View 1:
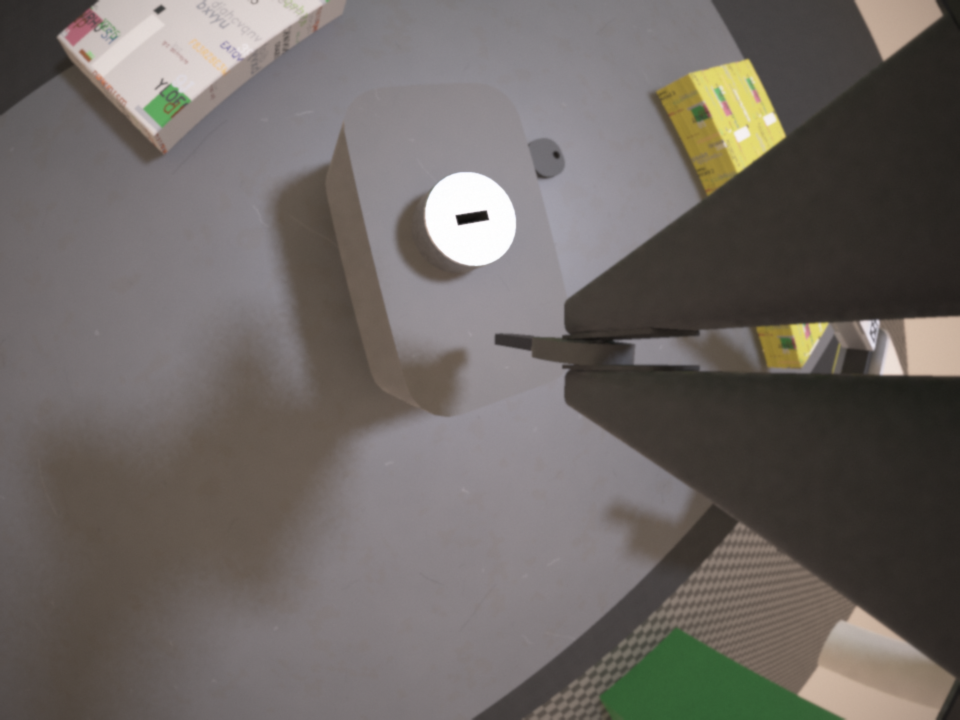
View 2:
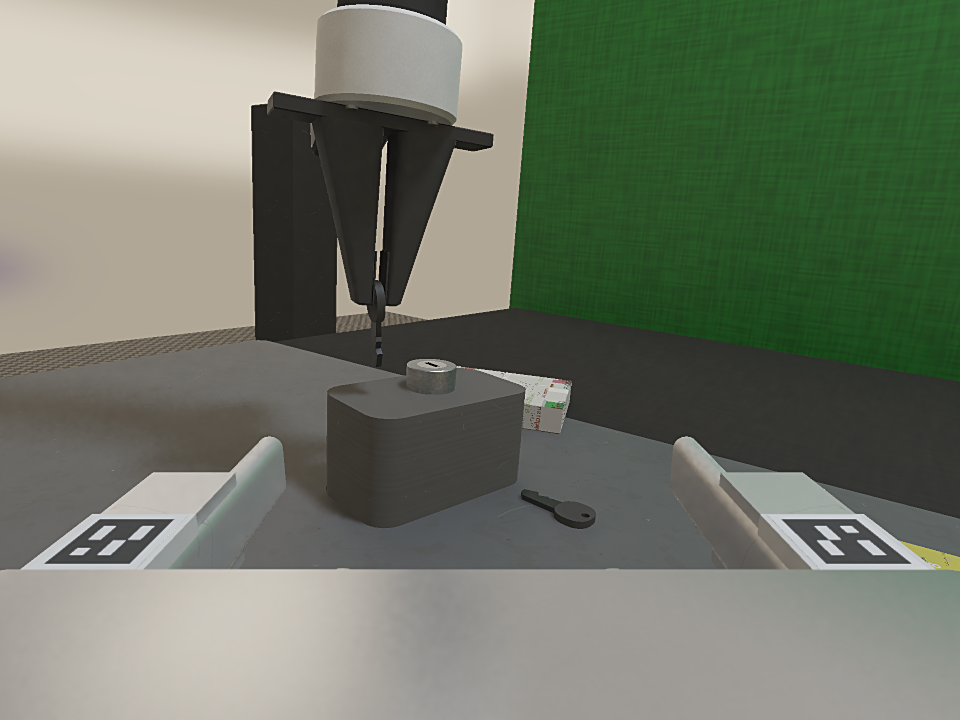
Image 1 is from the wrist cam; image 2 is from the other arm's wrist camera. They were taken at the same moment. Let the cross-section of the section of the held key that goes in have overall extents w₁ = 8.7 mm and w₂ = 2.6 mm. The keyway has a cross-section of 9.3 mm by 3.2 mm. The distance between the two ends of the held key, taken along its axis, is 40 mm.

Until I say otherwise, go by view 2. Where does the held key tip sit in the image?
(377, 365)

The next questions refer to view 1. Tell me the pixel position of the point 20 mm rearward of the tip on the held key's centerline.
(551, 345)

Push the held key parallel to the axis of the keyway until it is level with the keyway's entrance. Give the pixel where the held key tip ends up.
(499, 338)

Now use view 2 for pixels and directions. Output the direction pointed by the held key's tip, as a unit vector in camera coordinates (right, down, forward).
[-0.02, 0.96, 0.29]

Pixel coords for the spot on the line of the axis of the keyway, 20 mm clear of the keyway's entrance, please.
(433, 325)

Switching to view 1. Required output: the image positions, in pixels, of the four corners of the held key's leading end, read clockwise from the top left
(500, 333), (509, 333), (509, 343), (499, 343)

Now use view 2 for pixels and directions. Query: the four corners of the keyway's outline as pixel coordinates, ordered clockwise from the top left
(423, 362), (428, 362), (440, 366), (435, 367)

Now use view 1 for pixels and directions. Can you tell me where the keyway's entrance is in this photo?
(472, 217)

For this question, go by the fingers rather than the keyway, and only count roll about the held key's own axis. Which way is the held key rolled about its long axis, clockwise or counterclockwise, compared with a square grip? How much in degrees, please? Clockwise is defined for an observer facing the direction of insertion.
0°

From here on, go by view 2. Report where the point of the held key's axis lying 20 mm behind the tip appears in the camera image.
(376, 323)

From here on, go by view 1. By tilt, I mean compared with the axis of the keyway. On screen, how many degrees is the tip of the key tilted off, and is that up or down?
5°, up

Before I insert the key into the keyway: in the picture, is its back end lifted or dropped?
Dropped

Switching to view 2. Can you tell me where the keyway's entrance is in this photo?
(431, 364)

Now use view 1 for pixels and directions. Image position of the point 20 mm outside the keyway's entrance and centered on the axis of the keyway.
(510, 194)

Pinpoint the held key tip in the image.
(504, 338)

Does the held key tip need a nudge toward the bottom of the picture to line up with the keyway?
no

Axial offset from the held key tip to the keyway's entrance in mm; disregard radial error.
2.8 mm

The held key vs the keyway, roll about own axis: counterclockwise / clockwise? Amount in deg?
clockwise, 16°

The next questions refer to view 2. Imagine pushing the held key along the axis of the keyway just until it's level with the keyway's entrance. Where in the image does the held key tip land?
(377, 371)

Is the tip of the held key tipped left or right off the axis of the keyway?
right

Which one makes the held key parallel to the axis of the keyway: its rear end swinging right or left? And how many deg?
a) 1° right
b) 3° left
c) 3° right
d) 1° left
c
